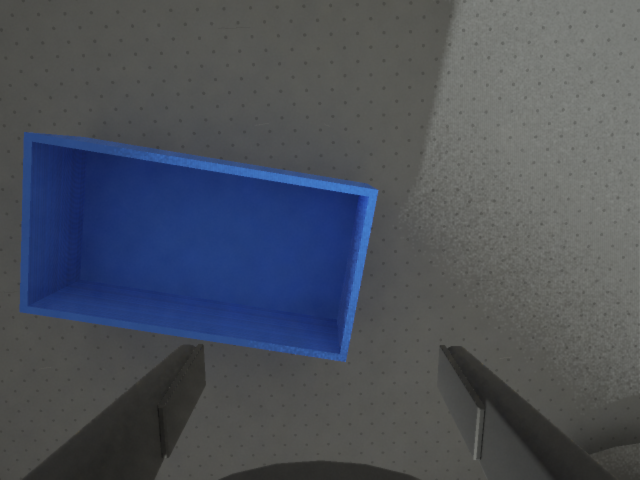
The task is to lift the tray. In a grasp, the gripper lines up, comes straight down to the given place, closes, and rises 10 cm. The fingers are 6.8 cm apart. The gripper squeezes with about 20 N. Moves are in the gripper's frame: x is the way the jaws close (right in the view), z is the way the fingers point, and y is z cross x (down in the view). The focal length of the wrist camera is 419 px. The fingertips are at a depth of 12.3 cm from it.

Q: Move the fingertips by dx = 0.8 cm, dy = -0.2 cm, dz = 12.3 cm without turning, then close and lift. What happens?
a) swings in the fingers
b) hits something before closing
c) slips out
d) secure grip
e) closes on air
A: d

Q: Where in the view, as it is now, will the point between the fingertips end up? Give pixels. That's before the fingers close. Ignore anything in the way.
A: [335, 258]

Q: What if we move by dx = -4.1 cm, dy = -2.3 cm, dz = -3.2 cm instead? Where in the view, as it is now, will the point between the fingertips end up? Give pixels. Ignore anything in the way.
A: [125, 334]

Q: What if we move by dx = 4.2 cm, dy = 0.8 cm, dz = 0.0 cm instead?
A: [464, 392]

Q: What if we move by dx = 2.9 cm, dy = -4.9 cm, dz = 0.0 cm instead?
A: [430, 199]

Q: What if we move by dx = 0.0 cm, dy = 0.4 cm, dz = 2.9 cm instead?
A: [321, 335]

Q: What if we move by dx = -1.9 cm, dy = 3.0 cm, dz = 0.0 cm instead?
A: [257, 454]

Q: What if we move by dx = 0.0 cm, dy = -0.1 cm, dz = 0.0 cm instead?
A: [321, 362]

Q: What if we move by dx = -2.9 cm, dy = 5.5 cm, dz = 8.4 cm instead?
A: [265, 383]

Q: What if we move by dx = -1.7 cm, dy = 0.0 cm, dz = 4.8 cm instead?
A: [279, 307]
